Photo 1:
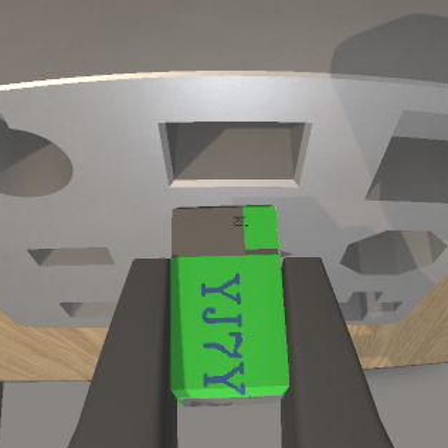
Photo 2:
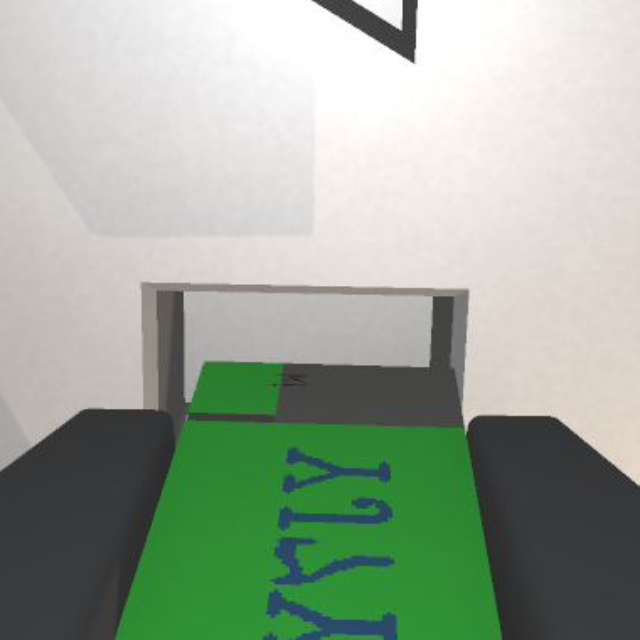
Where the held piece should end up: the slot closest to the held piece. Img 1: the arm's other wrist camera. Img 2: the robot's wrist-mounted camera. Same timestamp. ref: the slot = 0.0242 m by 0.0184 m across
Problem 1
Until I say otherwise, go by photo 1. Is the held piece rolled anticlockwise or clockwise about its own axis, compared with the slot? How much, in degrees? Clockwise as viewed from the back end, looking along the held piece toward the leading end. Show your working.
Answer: Across its leading end, its midline runs from (180, 221) to (267, 218)
Matched to the slot, that would run from (180, 221) to (267, 218)
So it's rolled about 0°
Answer: 0°

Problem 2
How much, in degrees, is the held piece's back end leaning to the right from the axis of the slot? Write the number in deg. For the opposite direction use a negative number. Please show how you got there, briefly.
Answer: Leading end at (224, 219)
30 mm back along its center line: (230, 385)
If it were straight, that would be at (225, 385)
The difference has a component of 4.7 px to the right
At about 6.27 px/mm, that's 4.7 / 6.27 = 0.7 mm
Its back end leans asin(0.7 / 30) = 1° that way, so its leading end points to the left
Answer: 1

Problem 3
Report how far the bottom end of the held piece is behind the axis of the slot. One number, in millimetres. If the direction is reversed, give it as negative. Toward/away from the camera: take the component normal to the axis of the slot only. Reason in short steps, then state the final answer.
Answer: Photo 1: leading end at (224, 219), slot at (234, 156)
Photo 2: leading end at (327, 433), slot at (303, 402)
Let g be the gap along the axis, d the offset away from photo 1's camera, and s the offset to the right in photo 1
s ≈ -2.0 mm
In photo 1 it looks 11.3 mm out along the axis: 0.8 g + 0.59 d + 0.01 s = 11.3
In photo 2 it looks 2.1 mm out along the axis: 0.44 g - 0.9 d + 0.04 s = 2.1
Solving: g = 11.7 mm, d = 3.3 mm
Answer: 3.3
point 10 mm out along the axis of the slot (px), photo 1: (235, 202)
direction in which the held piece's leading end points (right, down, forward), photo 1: [-0.05, -0.93, 0.35]
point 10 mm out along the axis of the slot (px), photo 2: (300, 462)
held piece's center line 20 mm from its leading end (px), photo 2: (316, 601)
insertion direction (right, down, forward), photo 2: [-0.03, -0.27, 0.96]
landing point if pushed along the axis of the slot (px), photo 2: (328, 366)
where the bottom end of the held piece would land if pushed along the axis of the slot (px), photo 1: (224, 167)

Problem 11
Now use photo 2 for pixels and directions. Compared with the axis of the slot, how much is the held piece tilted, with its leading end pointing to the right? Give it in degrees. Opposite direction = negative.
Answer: 1
